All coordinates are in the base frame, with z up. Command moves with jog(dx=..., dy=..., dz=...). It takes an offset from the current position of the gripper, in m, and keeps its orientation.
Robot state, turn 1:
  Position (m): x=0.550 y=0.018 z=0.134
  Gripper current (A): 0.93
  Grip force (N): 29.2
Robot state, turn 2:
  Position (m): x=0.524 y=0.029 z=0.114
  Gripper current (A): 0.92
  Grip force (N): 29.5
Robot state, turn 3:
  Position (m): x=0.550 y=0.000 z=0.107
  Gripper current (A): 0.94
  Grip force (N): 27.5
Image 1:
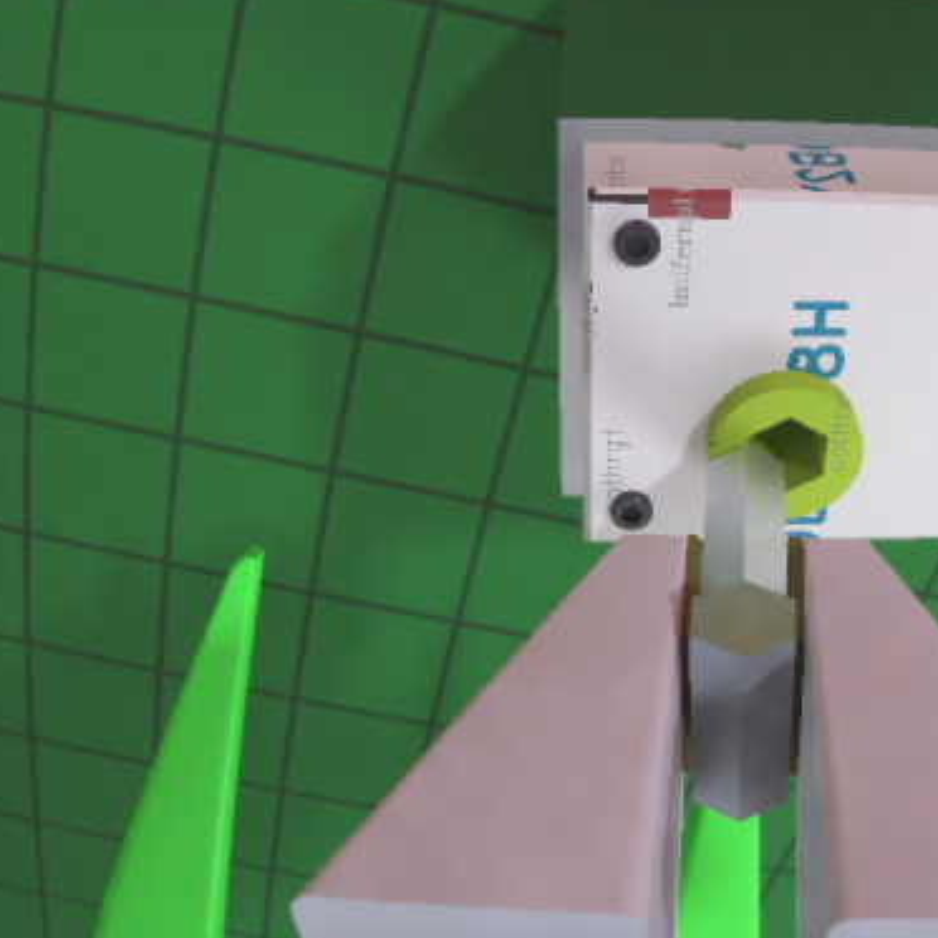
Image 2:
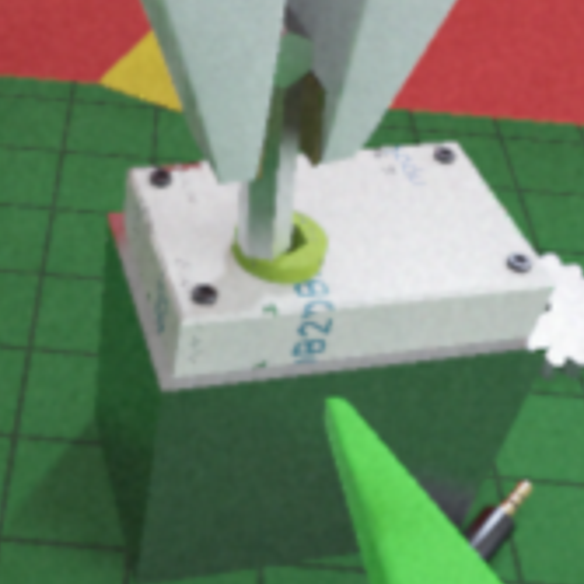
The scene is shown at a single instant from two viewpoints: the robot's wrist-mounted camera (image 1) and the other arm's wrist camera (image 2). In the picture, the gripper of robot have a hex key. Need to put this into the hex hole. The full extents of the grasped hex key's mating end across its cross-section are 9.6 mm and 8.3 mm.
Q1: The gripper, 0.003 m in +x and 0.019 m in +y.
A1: jog(dx=0.003, dy=0.019, dz=0.000)
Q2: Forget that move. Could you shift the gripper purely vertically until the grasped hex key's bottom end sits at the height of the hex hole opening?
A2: jog(dx=0.000, dy=0.000, dz=-0.001)
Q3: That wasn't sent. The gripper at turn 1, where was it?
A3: x=0.550 y=0.018 z=0.134
